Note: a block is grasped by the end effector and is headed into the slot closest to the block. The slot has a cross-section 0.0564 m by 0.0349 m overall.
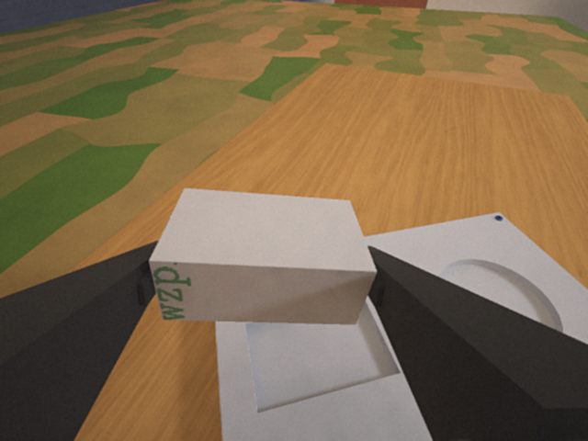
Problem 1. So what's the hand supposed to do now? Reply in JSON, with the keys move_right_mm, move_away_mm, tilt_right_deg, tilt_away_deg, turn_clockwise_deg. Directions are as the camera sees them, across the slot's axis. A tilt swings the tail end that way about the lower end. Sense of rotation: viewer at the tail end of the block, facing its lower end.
{"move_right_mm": 20.6, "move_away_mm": -4.1, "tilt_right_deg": -6, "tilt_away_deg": -7, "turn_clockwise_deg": -12}
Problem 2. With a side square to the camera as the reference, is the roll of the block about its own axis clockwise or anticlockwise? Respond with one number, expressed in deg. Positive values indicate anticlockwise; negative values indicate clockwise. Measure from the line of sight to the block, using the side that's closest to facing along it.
+2.1
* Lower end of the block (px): [264, 278]
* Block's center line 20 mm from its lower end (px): [268, 231]
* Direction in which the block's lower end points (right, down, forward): [-0.12, 0.80, 0.58]
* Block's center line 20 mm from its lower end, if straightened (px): [260, 237]
